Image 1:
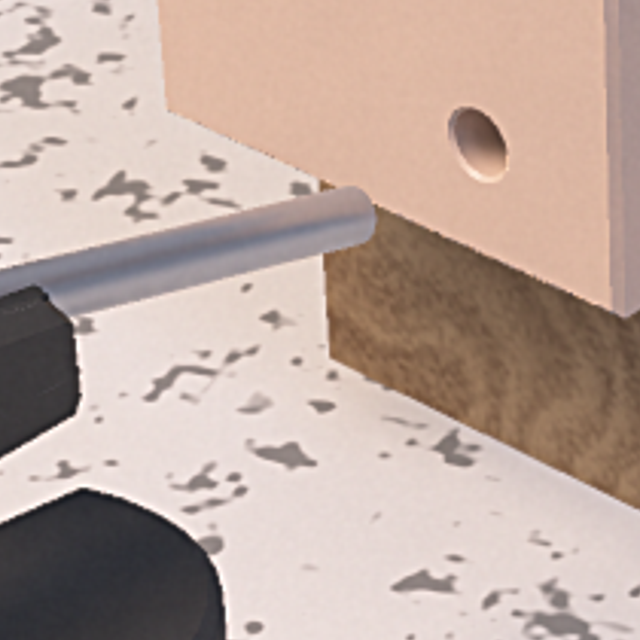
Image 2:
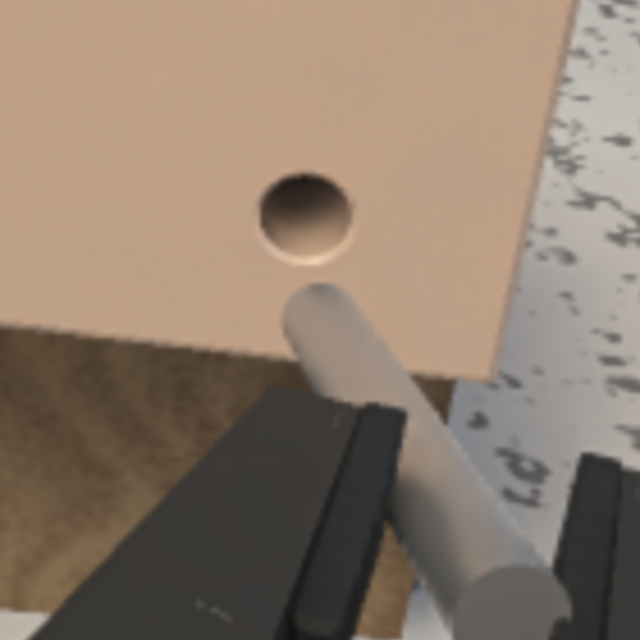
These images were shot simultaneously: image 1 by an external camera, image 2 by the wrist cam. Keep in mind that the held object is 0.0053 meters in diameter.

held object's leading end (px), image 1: (353, 214)
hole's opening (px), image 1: (477, 144)
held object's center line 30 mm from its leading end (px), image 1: (111, 275)
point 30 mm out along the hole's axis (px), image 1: (240, 277)
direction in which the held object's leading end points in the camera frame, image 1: [0.61, -0.15, 0.77]
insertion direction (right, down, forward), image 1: [0.66, -0.38, 0.65]
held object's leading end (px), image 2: (321, 320)
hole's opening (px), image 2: (306, 219)
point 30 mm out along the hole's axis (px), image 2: (336, 422)
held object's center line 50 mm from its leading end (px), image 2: (468, 552)
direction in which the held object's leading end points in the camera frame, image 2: [-0.33, -0.31, 0.89]
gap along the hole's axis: 16 mm
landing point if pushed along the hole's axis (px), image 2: (306, 219)
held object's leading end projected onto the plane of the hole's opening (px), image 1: (477, 145)
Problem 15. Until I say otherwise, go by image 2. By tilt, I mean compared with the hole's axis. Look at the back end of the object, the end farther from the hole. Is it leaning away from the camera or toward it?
Toward it
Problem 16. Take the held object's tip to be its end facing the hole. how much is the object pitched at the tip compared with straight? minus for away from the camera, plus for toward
-14°
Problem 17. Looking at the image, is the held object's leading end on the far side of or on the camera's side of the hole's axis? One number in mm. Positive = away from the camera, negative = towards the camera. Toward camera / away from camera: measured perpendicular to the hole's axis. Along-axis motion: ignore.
0
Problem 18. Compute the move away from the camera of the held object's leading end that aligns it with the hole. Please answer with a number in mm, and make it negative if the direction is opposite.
0
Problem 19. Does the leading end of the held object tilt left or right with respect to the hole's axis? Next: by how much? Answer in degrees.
left, 6 degrees
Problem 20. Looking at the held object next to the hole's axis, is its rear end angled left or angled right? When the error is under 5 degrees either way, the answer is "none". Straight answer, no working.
right
